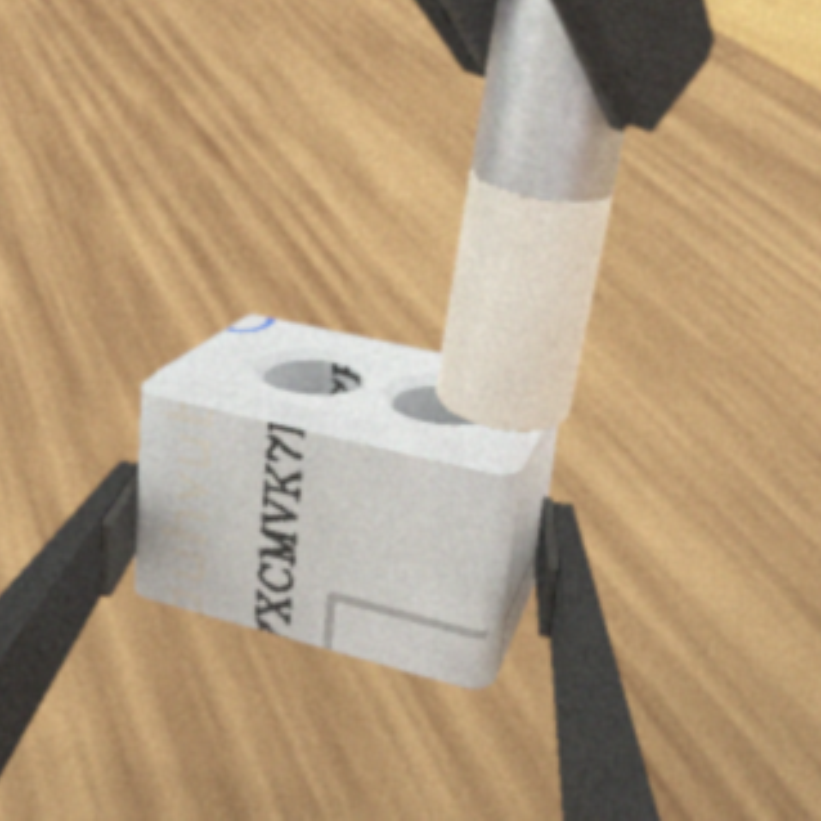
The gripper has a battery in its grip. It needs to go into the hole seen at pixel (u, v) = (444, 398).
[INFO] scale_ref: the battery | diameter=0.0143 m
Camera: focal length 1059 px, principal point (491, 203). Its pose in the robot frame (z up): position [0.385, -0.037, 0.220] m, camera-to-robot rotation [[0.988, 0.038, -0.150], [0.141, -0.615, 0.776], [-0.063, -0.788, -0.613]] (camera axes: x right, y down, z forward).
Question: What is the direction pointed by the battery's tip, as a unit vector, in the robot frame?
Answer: [-0.16, -0.39, -0.91]
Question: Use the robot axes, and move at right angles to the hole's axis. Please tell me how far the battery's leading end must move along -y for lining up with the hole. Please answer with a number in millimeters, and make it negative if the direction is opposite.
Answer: -33.7
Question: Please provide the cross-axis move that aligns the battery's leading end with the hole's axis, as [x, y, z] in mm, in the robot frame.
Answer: [-12.0, 33.7, -14.9]
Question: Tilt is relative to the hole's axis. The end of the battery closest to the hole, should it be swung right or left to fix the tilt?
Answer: It should be swung right.
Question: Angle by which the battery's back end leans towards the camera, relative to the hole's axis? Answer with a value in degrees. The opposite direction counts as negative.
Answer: 3
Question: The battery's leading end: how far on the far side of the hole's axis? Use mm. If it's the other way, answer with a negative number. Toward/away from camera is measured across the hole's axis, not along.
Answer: -38.1
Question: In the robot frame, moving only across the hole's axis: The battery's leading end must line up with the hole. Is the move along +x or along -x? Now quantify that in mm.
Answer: -x, 12.0 mm
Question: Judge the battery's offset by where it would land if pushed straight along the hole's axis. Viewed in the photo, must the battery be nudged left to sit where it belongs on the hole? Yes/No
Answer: Yes
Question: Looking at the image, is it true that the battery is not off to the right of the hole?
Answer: No
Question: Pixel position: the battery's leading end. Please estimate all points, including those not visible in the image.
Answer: (502, 400)
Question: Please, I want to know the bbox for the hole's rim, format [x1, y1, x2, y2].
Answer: [392, 377, 494, 420]
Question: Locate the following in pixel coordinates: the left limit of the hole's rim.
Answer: (392, 392)
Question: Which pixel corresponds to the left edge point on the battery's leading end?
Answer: (435, 389)
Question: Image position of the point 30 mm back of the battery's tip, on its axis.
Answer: (551, 125)
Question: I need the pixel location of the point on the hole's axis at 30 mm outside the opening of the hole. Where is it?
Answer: (465, 196)
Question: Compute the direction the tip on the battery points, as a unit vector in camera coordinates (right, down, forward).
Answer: [-0.16, 0.95, 0.27]
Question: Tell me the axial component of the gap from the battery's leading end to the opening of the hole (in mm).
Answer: 17.3 mm
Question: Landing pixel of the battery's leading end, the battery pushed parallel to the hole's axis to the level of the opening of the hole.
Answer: (484, 546)
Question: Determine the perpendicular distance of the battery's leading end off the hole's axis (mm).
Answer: 38.8 mm
